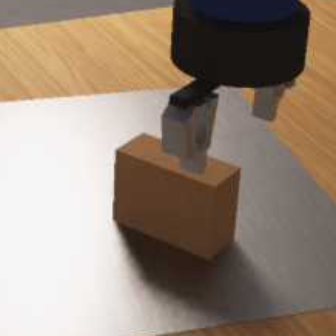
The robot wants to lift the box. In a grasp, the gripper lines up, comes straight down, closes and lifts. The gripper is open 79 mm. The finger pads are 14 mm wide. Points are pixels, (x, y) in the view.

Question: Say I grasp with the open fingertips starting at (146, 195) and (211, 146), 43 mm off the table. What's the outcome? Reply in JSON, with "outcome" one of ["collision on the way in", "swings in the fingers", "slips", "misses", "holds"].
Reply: {"outcome": "holds"}
